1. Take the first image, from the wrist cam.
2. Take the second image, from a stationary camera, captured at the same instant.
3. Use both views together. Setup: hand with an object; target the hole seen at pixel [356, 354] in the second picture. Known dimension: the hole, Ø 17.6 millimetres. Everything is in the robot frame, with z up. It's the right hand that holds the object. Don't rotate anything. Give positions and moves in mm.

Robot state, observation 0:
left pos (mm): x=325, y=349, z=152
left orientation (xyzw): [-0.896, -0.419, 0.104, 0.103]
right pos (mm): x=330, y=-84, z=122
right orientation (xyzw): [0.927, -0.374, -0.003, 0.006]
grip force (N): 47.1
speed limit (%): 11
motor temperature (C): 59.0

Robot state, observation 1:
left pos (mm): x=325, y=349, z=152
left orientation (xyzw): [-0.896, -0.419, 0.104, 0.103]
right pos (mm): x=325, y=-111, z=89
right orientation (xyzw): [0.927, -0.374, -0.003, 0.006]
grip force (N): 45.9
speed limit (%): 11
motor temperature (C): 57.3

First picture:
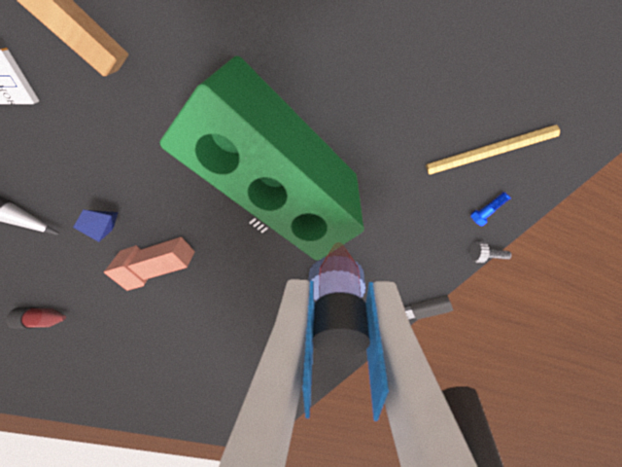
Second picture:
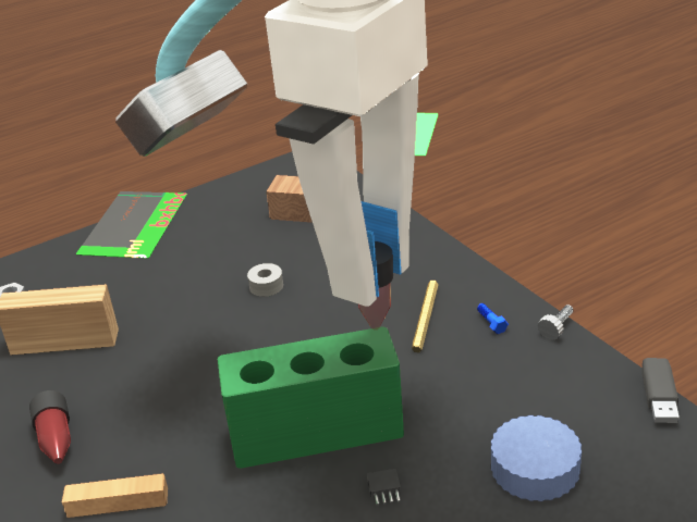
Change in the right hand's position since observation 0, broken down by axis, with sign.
x=-5, y=-27, z=-33
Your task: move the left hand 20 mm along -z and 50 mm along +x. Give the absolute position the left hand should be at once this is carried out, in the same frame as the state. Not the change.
x=375, y=349, z=132
